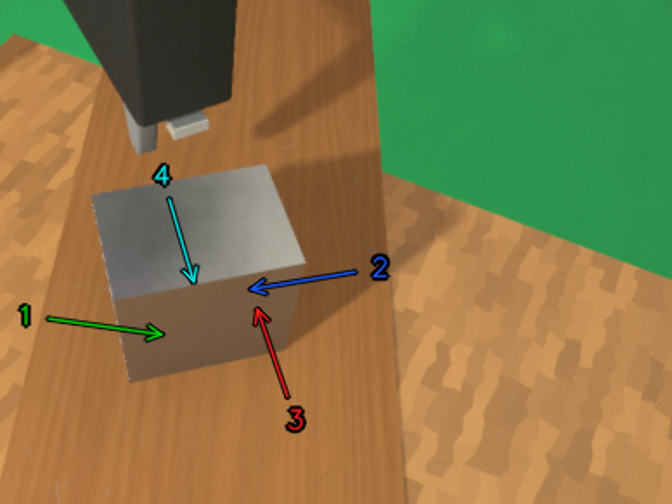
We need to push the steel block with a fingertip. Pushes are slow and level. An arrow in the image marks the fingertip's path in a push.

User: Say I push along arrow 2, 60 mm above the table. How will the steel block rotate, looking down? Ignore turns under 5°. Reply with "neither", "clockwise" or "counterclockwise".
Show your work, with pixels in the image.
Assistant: The push goes from (355, 272) to (251, 289).
In the image, it goes mostly left.
The center of mass is at (194, 278). Projected to the push's height, it's at (194, 254).
The push's line passes below the center of mass.
Pushing left, below the center of mass, turns it clockwise.
Answer: clockwise
